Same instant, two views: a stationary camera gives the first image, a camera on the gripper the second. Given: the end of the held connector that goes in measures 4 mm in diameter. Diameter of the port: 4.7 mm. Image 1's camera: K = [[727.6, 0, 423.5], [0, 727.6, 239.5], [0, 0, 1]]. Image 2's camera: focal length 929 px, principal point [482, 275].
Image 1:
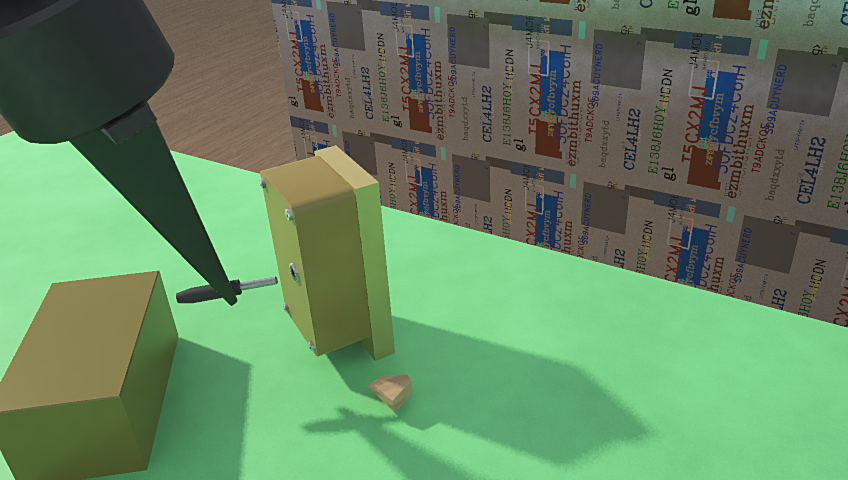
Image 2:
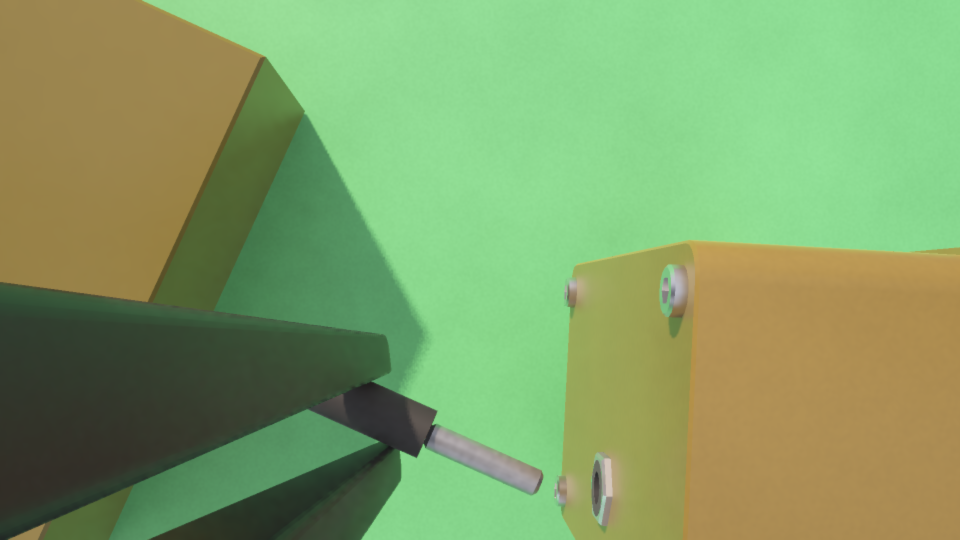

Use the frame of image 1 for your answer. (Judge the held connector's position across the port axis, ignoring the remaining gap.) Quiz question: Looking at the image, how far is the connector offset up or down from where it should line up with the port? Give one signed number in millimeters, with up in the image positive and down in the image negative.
-0.8 mm
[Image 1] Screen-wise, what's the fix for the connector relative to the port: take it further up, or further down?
Take it further up on the screen.
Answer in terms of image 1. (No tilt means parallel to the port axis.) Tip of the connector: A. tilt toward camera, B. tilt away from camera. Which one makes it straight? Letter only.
B
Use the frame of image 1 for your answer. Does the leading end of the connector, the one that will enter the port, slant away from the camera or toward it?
toward
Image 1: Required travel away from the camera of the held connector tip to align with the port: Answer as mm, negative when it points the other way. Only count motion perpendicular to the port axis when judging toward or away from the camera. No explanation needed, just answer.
-0.5
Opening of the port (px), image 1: [293, 273]
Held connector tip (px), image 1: [277, 280]
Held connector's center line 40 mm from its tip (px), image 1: [193, 295]
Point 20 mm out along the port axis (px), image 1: [253, 286]
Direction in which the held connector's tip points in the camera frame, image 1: [0.98, -0.18, 0.06]
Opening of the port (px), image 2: [596, 487]
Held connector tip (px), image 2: [539, 484]
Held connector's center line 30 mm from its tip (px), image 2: [352, 401]
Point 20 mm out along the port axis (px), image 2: [459, 482]
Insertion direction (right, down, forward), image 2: [1.00, 0.05, 0.05]
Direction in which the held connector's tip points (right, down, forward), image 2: [0.91, 0.40, -0.03]
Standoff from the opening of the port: 8.2 mm
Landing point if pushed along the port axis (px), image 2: [595, 487]
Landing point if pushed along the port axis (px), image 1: [293, 274]
